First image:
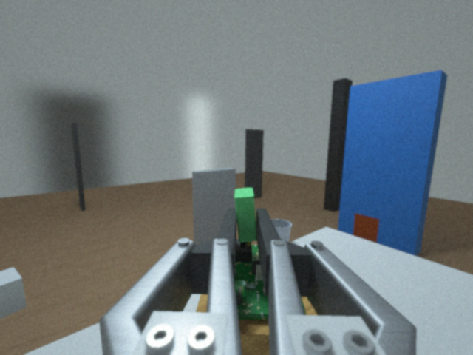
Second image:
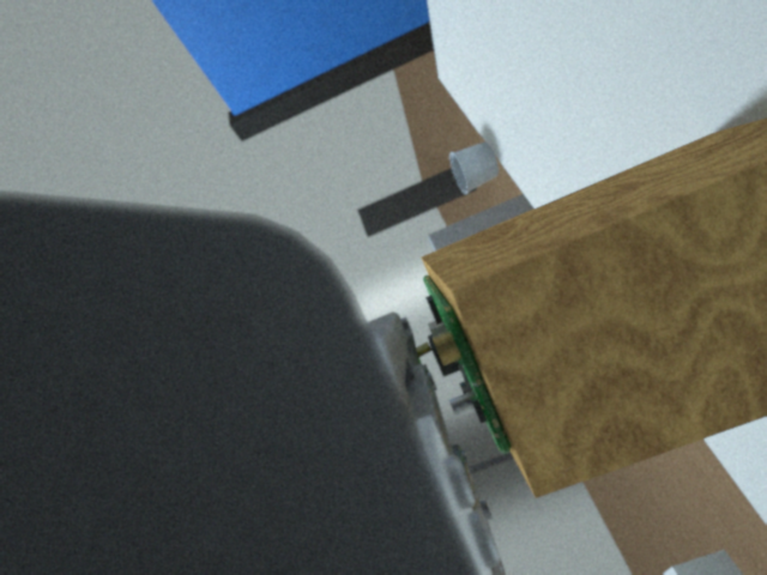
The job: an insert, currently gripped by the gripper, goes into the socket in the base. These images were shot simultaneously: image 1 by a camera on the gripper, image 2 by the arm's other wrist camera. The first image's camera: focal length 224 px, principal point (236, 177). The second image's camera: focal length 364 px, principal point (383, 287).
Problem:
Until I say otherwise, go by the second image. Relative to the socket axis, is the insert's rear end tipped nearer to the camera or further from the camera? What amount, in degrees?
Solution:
0°
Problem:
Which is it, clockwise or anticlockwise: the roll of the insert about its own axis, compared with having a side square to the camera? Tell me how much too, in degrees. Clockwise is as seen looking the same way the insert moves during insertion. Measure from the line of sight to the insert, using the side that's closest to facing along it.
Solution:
Hard to tell from this view: somewhere between 23° clockwise and 5° anticlockwise. I'd look again from closer, or from another side.
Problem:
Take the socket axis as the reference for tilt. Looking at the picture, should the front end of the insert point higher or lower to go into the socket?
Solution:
lower
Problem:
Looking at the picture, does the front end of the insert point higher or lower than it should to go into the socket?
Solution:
higher
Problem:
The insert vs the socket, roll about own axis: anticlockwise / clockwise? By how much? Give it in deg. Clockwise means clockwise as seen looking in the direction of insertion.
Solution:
Can't tell exactly from this view: somewhere between 20° clockwise and 8° anticlockwise. I'd look again from closer, or from another side.
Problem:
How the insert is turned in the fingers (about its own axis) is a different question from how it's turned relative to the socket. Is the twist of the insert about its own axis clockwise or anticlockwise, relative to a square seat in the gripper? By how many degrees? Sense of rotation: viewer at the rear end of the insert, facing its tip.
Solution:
Hard to tell from this view: somewhere between 24° clockwise and 4° anticlockwise. A closer look or another angle would help.
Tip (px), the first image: (248, 243)
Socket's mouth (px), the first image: (242, 244)
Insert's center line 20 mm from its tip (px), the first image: (245, 213)
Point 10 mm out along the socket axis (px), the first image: (242, 229)
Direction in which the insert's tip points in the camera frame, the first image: [0.09, 0.98, 0.20]
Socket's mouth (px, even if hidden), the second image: (434, 355)
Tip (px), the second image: (429, 345)
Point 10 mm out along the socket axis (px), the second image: (410, 365)
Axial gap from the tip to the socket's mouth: 0 mm
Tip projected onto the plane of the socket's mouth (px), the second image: (430, 345)
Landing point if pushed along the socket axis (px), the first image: (248, 243)
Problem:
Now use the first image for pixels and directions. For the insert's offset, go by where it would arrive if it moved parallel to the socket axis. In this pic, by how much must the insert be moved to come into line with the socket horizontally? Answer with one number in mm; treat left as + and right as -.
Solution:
+4 mm
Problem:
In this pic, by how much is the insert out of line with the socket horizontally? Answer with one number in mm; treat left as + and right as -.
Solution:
-4 mm
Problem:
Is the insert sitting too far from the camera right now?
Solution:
Yes
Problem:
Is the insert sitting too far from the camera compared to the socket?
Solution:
Yes
